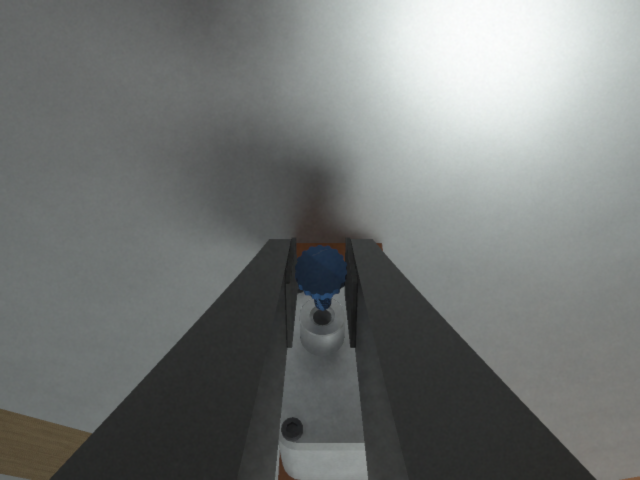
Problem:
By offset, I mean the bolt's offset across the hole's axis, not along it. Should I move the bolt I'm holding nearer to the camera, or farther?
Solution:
I should move it nearer.

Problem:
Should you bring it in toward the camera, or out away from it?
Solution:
In toward the camera

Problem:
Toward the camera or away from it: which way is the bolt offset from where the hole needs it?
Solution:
Away

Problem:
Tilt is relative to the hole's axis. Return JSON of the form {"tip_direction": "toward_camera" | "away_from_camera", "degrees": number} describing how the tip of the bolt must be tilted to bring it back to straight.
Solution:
{"tip_direction": "toward_camera", "degrees": 19}
